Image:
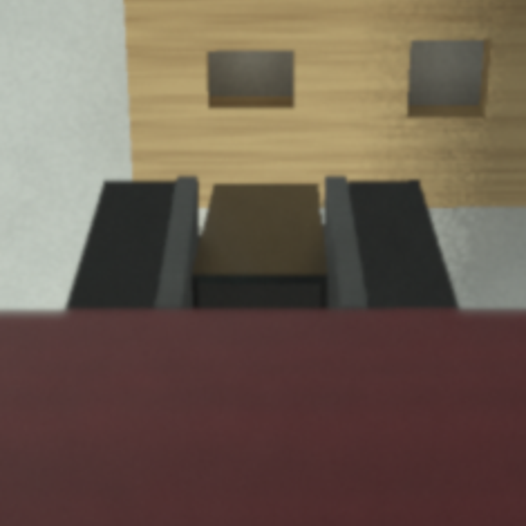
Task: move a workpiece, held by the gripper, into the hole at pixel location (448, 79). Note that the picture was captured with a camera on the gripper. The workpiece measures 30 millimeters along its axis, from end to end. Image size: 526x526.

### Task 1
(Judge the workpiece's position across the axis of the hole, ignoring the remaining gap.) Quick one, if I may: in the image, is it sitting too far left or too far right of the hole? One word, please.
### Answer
left
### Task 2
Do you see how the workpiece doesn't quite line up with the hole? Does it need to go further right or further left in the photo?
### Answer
It needs to go further right.
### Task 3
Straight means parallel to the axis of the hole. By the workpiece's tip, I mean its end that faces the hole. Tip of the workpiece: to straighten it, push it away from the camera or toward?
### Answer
Toward
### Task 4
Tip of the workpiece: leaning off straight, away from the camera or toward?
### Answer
Away
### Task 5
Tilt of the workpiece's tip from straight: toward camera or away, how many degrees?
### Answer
Away, 9°
